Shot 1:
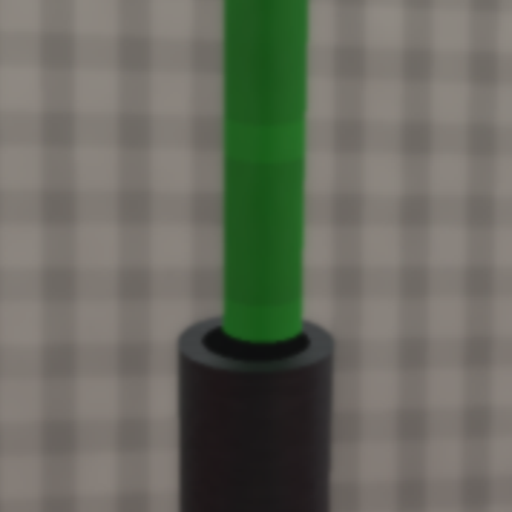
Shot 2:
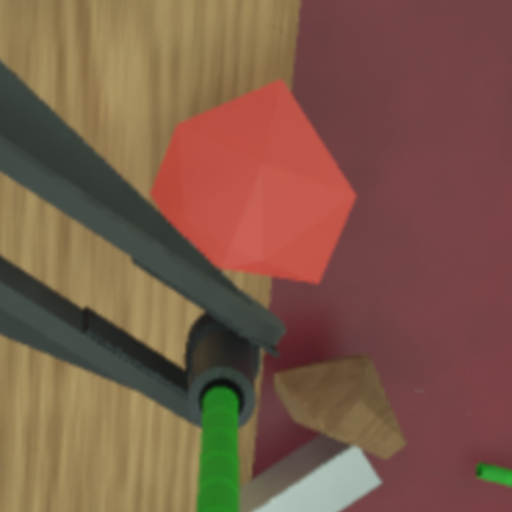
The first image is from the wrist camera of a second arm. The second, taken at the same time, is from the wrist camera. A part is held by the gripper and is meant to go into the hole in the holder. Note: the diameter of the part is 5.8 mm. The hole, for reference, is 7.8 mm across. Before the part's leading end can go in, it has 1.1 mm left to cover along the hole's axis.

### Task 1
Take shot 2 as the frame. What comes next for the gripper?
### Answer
It's lined up and straight, so guide it straight in.
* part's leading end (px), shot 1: (262, 326)
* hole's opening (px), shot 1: (256, 340)
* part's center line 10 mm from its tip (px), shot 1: (263, 194)
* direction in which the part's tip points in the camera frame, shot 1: [-0.01, 0.93, 0.38]
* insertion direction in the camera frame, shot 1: [-0.01, 0.93, 0.38]
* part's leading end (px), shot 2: (220, 404)
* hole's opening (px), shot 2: (221, 400)
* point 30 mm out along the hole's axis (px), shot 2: (220, 448)
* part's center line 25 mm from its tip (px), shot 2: (219, 443)
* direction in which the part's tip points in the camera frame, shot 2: [0.01, -0.25, 0.97]
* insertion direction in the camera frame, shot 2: [0.01, -0.25, 0.97]
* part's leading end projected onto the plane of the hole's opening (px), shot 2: (220, 402)
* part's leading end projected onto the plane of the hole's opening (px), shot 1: (262, 340)
